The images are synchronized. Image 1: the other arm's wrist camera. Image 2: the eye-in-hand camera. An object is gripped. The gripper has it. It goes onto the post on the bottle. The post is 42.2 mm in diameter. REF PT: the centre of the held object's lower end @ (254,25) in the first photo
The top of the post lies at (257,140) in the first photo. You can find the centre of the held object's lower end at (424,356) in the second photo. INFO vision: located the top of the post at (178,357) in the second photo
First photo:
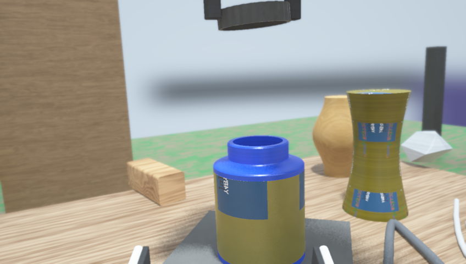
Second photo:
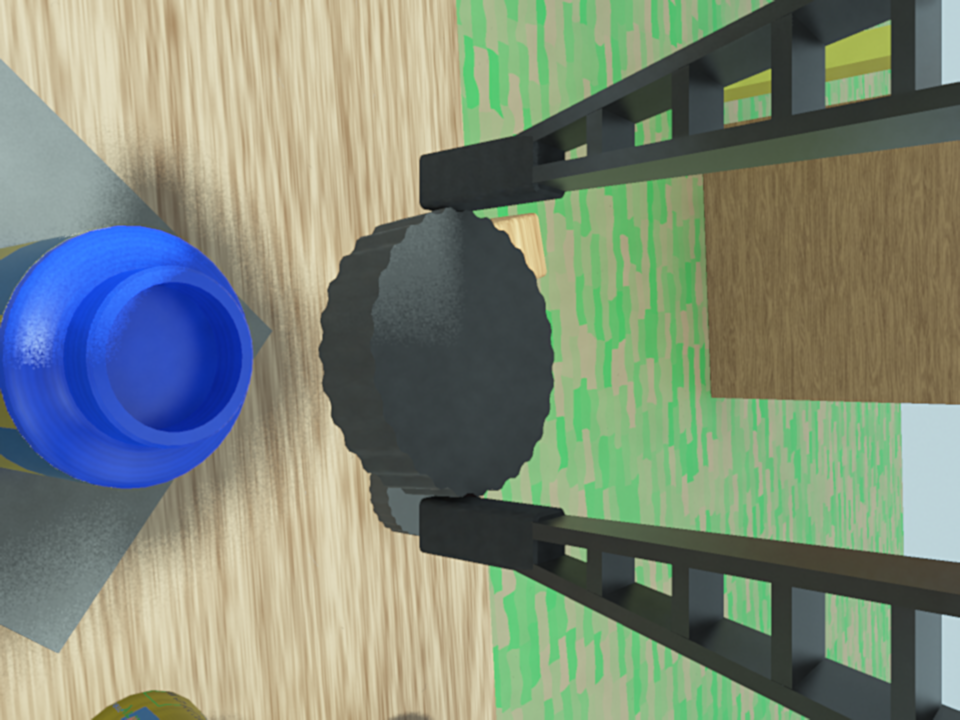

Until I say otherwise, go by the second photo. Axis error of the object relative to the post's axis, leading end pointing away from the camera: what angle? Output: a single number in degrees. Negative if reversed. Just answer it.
-0.2

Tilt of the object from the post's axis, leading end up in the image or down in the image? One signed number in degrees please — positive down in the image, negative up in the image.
4.1

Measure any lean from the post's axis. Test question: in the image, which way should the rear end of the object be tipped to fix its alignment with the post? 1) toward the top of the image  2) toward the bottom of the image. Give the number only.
2

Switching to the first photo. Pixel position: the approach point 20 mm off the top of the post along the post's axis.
(256,111)

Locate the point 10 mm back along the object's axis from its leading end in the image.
(252,9)

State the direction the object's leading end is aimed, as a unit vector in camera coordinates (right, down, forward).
[0.11, 0.97, 0.20]

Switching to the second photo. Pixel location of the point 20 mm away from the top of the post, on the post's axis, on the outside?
(230,356)

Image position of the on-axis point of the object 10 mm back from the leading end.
(469,352)

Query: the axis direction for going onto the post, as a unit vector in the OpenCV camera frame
[-0.78, 0.00, 0.62]

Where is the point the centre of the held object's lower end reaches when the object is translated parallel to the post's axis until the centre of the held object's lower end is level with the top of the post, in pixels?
(178,357)

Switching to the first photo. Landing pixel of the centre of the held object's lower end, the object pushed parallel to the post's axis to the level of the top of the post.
(257,140)

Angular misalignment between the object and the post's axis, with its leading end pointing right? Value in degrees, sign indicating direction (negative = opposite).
3.7
